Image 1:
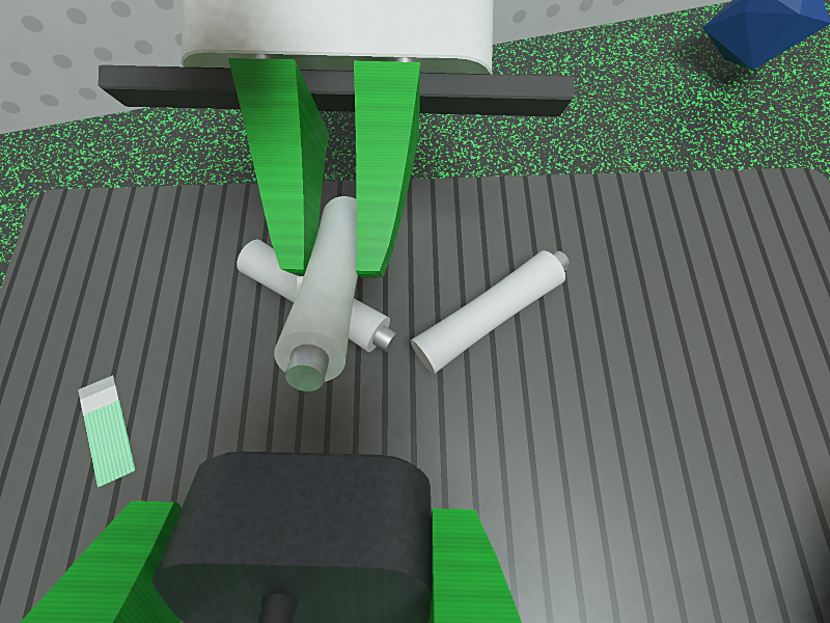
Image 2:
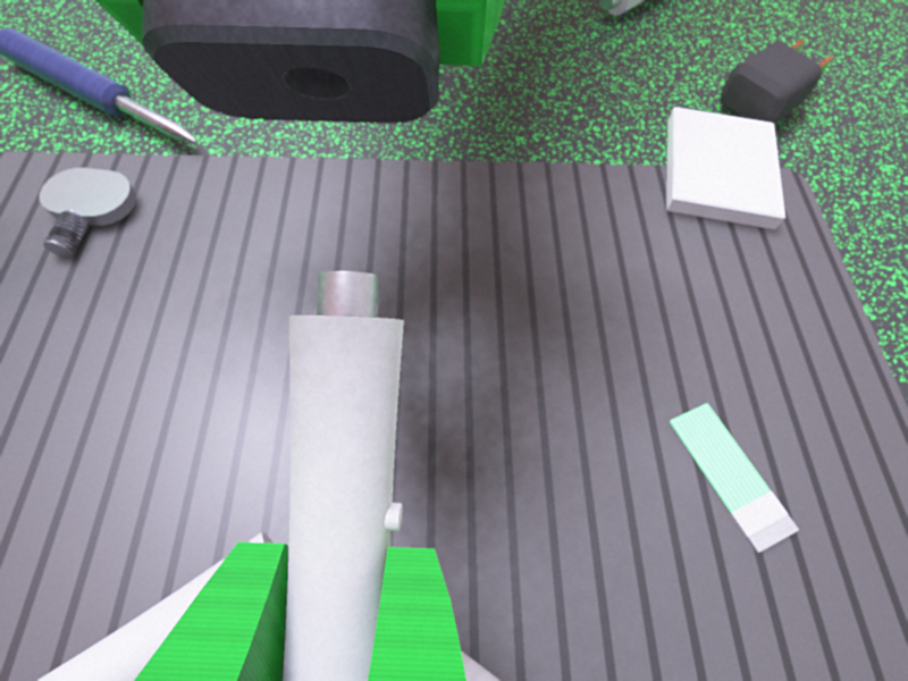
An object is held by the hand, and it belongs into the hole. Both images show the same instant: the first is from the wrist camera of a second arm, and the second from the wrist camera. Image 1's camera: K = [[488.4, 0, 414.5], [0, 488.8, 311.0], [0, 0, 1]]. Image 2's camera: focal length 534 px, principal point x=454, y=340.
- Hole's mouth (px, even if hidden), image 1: x=304, y=488
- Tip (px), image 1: x=304, y=378
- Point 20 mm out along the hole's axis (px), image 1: x=324, y=390
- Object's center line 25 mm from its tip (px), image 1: x=325, y=300
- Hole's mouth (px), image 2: x=317, y=85
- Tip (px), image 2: x=348, y=274
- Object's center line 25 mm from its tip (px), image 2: x=342, y=469
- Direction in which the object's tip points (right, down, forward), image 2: [0.03, -1.00, 0.00]
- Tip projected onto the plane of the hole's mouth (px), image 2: x=354, y=89
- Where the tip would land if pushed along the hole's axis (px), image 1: x=275, y=490

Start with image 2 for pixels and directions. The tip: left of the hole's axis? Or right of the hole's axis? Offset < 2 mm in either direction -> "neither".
Right

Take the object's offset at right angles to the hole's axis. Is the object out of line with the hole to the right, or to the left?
right

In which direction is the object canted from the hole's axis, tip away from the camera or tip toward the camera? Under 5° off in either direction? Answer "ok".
ok

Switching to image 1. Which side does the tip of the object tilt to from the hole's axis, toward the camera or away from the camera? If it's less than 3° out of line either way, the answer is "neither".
neither

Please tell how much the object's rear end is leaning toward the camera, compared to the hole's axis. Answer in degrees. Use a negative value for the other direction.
0
